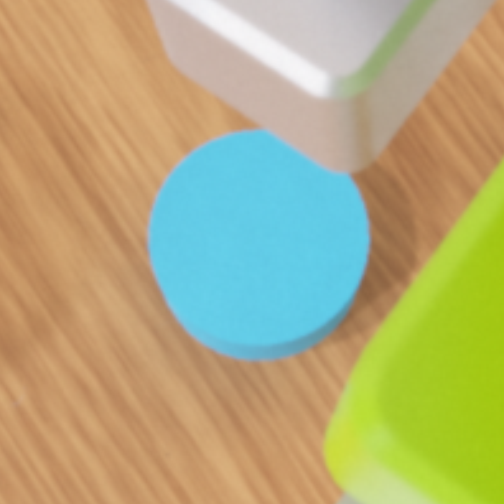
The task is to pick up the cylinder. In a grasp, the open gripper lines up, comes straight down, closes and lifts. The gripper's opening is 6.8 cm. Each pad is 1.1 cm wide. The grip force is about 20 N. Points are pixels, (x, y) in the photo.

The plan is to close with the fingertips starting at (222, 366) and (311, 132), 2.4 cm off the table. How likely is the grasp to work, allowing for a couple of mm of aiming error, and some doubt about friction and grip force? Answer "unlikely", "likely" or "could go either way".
likely
